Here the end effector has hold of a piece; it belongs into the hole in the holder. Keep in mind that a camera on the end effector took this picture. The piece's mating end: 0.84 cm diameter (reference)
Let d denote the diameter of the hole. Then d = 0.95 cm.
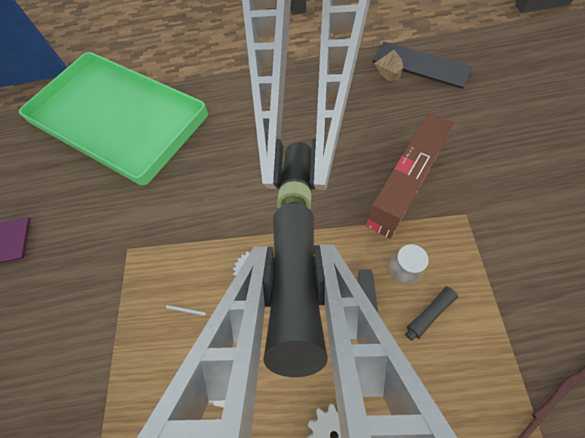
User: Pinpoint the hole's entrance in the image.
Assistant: (293, 206)
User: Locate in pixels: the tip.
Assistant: (293, 210)
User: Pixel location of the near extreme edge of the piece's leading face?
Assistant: (294, 201)
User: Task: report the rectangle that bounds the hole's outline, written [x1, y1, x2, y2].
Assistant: [281, 196, 306, 215]
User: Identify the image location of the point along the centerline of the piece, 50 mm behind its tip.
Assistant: (295, 322)
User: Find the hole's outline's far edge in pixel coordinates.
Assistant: (292, 215)
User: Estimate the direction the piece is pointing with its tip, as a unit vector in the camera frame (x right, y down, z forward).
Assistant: [-0.01, -0.58, 0.81]
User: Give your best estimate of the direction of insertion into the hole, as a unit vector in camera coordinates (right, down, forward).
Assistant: [0.06, -0.66, 0.75]
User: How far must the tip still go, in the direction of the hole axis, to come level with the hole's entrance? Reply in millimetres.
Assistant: 2.7 mm
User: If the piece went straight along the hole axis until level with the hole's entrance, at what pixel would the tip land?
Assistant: (293, 206)
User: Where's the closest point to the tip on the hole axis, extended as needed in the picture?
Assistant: (293, 210)
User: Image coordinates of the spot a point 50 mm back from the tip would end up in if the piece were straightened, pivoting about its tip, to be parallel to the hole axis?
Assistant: (281, 333)
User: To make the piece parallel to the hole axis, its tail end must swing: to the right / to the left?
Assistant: Left
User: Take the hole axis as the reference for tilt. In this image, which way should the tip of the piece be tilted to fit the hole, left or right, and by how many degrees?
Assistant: Right, 3.6 degrees
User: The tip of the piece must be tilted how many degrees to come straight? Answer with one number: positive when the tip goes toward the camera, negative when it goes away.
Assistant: +5.8°
